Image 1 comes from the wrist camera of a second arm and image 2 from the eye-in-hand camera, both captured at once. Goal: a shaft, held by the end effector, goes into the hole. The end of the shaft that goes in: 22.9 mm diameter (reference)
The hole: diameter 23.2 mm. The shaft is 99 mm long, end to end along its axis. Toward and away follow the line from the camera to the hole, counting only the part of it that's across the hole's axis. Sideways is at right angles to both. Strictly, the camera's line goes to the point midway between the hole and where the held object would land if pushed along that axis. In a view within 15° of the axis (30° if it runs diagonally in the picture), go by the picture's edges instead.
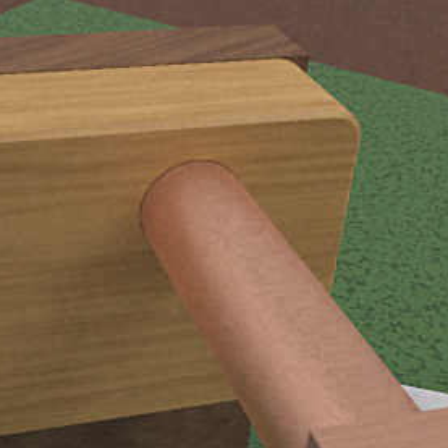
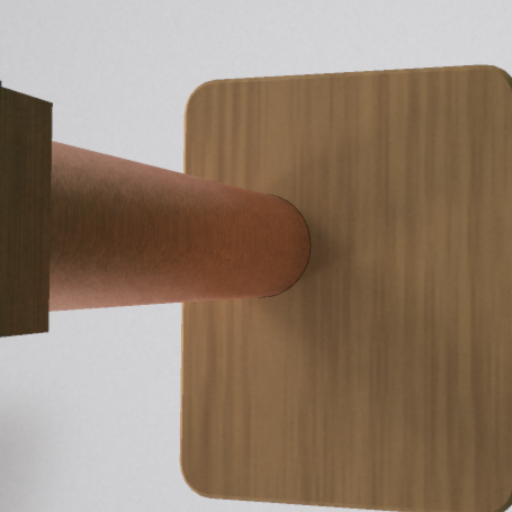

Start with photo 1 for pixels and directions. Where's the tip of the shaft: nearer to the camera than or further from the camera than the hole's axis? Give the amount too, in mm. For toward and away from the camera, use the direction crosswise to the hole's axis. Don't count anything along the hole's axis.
0.0 mm

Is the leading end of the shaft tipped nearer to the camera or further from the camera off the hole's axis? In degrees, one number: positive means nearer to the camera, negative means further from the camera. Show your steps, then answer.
If it were straight, the shaft would be seen about 38° from end-on
It's seen about 38° from end-on
Its back end leans 38 - 38 = 0°
Answer: 0
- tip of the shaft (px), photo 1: [191, 208]
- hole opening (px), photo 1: [191, 207]
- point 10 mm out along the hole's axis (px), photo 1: [208, 233]
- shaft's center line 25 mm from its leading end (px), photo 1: [237, 275]
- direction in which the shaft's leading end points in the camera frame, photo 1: [-0.25, -0.42, 0.87]
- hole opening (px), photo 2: [262, 245]
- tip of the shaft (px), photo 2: [261, 245]
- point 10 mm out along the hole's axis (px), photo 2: [240, 243]
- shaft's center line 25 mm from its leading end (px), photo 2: [200, 240]
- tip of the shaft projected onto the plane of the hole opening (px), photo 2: [262, 245]
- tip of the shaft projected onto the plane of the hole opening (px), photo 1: [191, 207]
